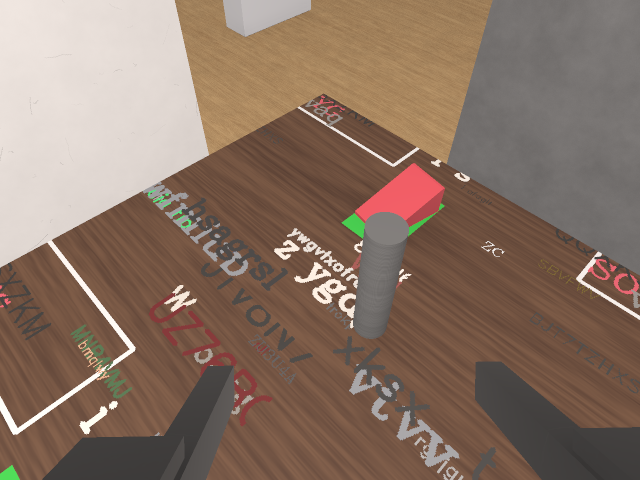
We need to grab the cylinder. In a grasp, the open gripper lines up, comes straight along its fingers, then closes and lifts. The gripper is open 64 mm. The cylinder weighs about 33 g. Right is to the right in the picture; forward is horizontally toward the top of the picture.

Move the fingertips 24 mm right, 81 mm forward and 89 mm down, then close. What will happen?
The fingers miss it, and close on air.
